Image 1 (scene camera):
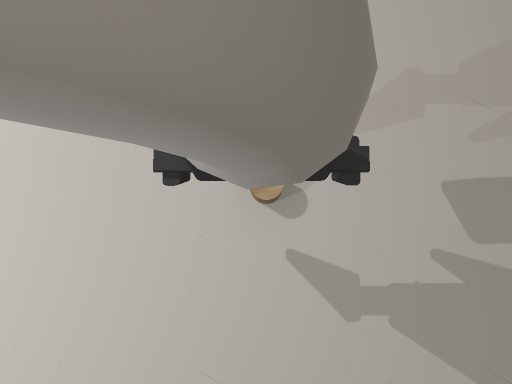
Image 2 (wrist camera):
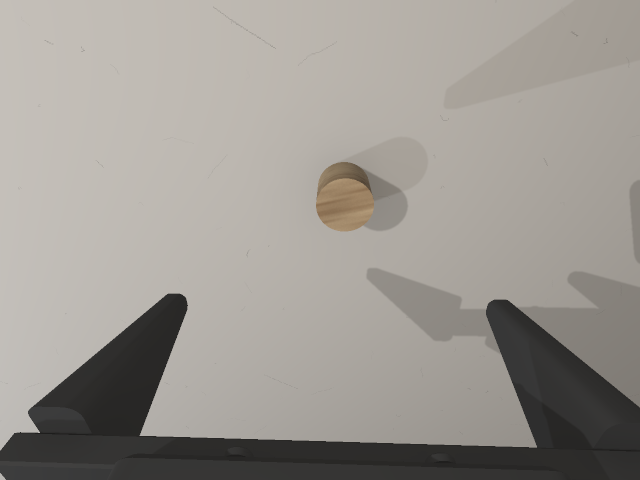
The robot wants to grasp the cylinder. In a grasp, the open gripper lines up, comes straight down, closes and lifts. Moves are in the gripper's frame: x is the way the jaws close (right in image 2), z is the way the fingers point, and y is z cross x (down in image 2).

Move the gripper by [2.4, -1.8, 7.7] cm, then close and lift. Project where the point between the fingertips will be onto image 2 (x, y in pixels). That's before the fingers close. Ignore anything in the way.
[385, 168]

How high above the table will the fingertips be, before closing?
0.7 cm

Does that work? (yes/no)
no

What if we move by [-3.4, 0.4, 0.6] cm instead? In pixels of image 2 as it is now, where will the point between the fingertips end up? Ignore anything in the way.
[233, 300]

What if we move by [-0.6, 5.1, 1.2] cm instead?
[318, 380]

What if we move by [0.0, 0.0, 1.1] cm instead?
[335, 282]

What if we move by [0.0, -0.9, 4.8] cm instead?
[334, 212]
